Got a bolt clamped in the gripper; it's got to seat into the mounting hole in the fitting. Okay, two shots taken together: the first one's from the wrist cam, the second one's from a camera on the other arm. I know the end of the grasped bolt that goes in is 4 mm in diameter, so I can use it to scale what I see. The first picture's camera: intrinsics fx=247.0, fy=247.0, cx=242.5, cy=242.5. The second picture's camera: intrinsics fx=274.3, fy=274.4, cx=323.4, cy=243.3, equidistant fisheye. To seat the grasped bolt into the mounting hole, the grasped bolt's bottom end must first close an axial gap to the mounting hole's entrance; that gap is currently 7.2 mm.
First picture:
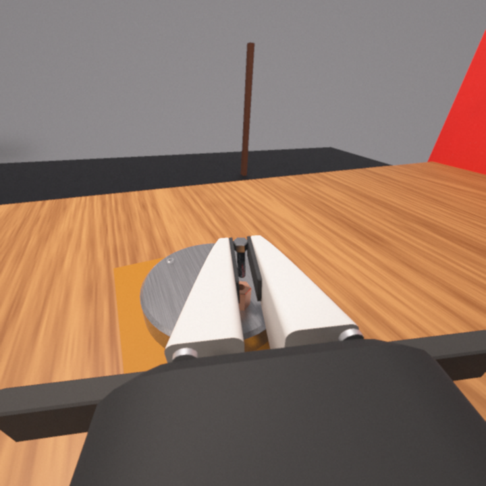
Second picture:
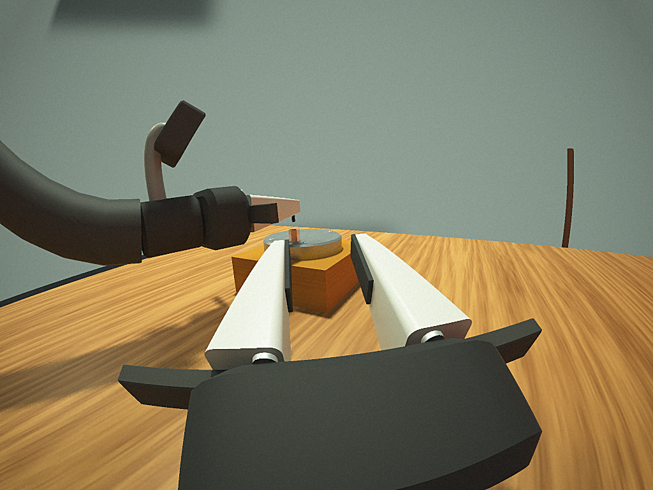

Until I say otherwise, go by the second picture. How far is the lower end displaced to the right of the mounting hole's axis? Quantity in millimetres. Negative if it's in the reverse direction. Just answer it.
+0.1
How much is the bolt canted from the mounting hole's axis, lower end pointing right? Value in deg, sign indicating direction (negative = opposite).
+3
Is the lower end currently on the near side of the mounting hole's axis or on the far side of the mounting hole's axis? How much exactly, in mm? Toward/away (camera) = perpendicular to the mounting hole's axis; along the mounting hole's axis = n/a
near side, 0.2 mm
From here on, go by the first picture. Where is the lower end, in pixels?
(241, 275)
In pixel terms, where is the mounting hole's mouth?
(240, 287)
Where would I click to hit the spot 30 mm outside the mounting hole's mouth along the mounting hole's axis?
(243, 234)
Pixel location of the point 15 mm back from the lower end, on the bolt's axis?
(240, 249)
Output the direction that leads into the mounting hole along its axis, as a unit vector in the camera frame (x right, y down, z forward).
[-0.05, 0.85, 0.53]
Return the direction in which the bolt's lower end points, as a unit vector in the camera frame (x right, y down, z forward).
[0.02, 0.84, 0.54]
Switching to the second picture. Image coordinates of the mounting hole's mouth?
(294, 229)
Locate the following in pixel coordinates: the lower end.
(293, 221)
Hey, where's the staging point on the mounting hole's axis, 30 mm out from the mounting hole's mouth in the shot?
(292, 198)
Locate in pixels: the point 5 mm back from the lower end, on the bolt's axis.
(293, 216)
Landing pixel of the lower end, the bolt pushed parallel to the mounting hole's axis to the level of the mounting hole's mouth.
(294, 229)
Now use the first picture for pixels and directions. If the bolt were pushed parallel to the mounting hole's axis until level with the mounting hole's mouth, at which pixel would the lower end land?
(240, 287)
